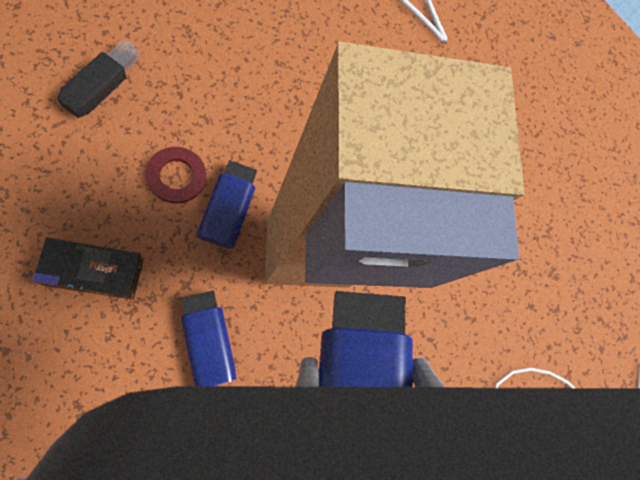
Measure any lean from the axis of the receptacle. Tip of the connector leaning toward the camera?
No
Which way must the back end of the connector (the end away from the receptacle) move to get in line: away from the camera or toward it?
Away from the camera
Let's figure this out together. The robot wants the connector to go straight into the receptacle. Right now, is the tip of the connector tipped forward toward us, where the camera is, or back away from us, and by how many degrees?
Back away from us, 8 degrees.
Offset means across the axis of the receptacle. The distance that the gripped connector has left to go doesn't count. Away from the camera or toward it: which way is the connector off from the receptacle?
toward
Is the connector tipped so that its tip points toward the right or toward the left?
Its tip points toward the right.
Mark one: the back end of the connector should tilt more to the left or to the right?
right
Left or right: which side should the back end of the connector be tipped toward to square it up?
Right
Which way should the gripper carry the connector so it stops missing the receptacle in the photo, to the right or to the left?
It should carry it to the right.
